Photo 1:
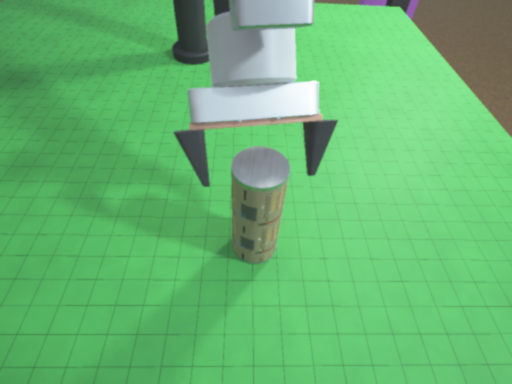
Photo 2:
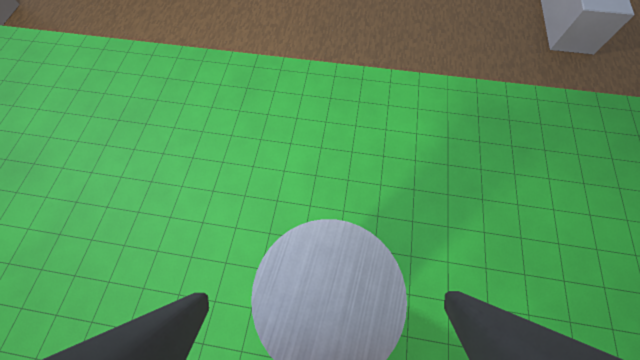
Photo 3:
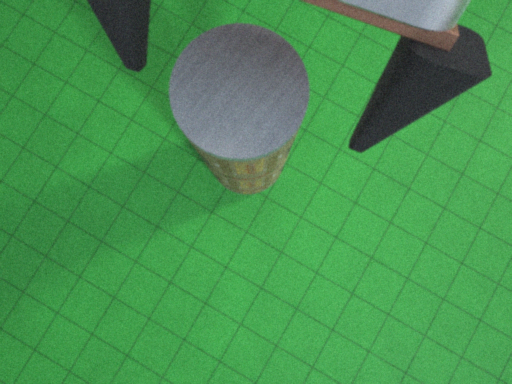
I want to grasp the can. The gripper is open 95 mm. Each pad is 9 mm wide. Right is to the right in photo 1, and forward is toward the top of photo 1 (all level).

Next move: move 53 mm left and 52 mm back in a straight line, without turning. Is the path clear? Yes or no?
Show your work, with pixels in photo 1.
Path of the gripper's tip: (260, 180) to (197, 223)
Height above the table: 113 mm to 113 mm
After 27 mm, a finger hits the can at (288, 163).
Answer: No
